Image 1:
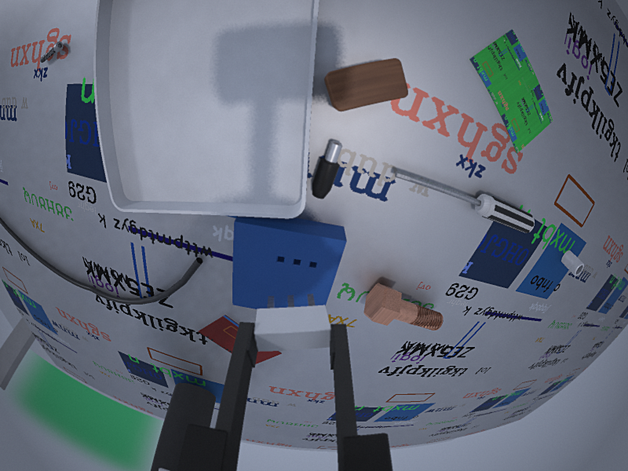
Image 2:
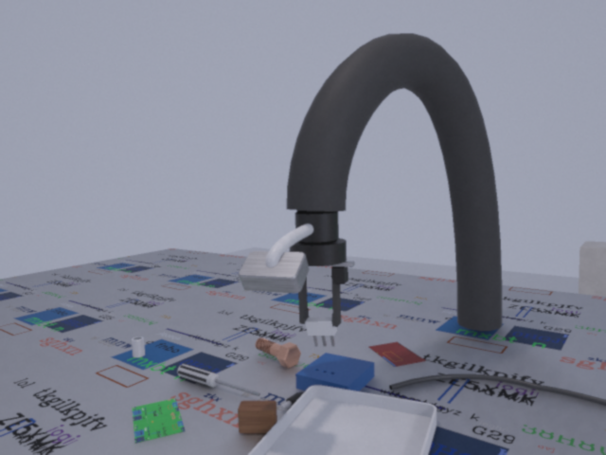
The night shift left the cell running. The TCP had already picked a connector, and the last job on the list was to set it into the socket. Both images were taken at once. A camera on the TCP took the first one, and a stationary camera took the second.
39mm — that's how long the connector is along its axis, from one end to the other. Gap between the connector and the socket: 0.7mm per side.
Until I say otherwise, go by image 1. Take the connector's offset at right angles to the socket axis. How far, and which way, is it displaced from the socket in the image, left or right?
2 mm left
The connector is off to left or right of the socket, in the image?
Left
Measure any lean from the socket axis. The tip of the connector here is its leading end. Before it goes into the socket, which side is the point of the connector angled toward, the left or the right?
It's angled toward the left.
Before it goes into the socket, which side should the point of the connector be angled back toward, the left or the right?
It should be angled back toward the right.
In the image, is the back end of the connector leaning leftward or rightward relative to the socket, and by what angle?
Rightward, 5°
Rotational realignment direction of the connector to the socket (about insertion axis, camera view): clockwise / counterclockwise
clockwise
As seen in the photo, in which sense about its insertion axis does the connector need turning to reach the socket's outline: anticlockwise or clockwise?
clockwise
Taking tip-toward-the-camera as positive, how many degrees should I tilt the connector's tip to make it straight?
11 degrees
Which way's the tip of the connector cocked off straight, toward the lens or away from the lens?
Away
